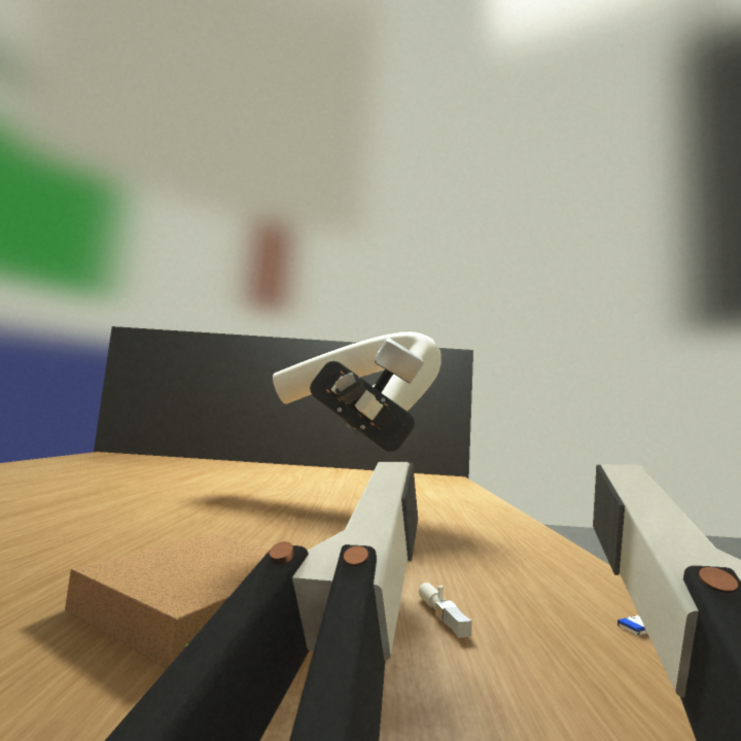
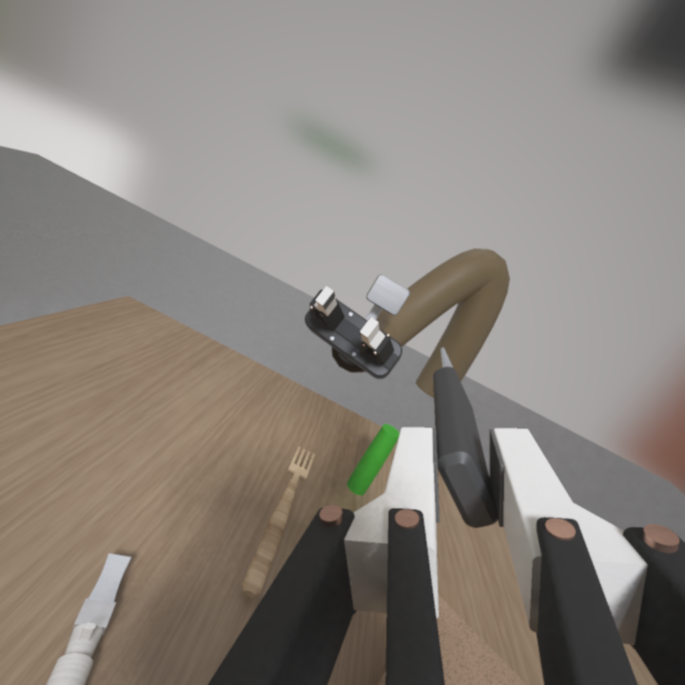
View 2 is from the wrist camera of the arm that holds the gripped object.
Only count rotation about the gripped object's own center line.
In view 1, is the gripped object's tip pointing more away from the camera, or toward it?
Toward
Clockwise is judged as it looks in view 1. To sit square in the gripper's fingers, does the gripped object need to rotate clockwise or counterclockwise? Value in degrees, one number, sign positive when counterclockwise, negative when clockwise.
21
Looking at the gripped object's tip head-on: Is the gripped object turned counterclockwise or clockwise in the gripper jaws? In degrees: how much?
21° clockwise
